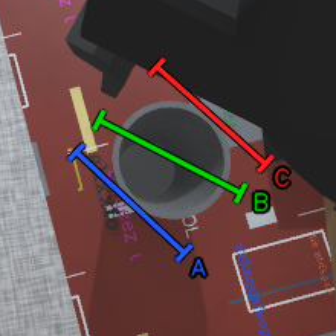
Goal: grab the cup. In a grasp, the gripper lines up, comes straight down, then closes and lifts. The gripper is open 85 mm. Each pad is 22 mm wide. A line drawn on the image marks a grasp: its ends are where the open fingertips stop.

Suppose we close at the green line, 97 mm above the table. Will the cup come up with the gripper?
No.
